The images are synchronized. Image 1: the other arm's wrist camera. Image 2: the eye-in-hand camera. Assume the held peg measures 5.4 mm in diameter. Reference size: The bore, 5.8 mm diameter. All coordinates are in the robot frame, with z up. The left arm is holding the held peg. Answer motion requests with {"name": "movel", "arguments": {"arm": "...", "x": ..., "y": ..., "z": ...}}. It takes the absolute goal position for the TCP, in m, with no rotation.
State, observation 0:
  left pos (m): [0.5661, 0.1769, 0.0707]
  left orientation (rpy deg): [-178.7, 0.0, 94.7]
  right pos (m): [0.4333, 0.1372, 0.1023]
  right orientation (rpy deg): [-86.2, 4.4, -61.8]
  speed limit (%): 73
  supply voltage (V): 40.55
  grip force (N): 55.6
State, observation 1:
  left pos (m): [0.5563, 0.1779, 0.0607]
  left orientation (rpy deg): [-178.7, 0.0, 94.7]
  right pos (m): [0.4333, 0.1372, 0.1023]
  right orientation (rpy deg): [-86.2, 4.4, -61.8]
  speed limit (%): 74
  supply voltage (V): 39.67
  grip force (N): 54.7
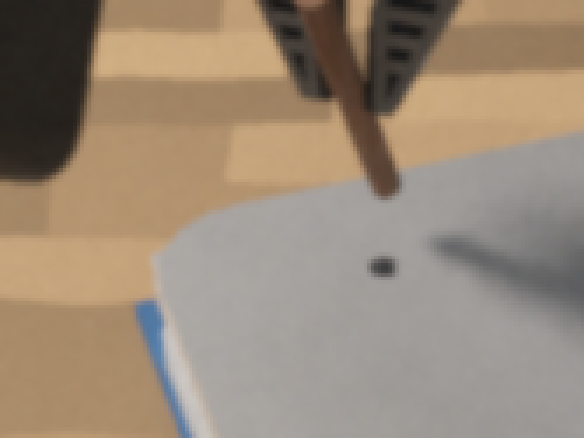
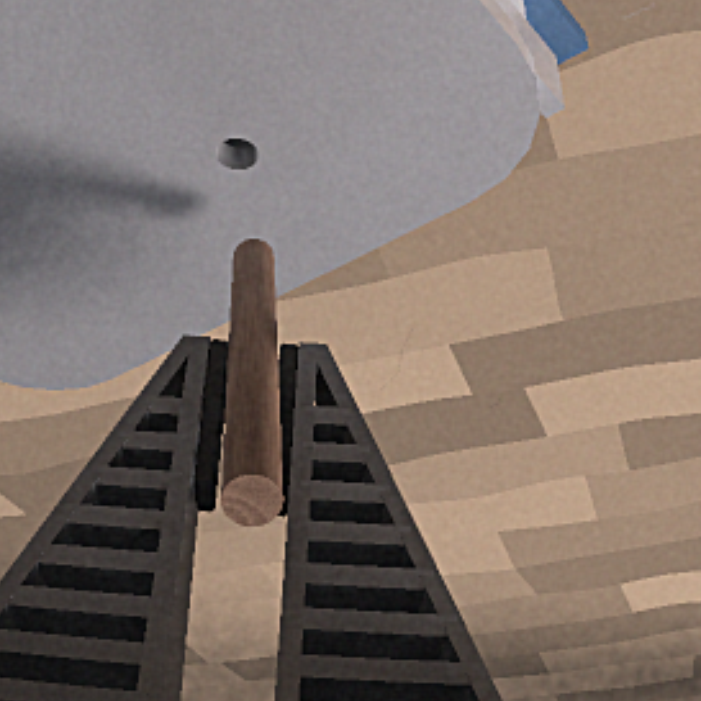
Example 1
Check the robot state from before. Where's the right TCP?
[0.4333, 0.1372, 0.1023]
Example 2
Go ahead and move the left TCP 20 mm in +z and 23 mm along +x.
{"name": "movel", "arguments": {"arm": "left", "x": 0.5793, "y": 0.1779, "z": 0.0807}}
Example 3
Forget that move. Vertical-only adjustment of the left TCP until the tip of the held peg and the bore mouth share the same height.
{"name": "movel", "arguments": {"arm": "left", "x": 0.5563, "y": 0.1779, "z": 0.0486}}
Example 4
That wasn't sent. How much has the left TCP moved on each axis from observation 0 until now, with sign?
[-0.0098, 0.0010, -0.0100]
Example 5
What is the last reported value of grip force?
54.7 N
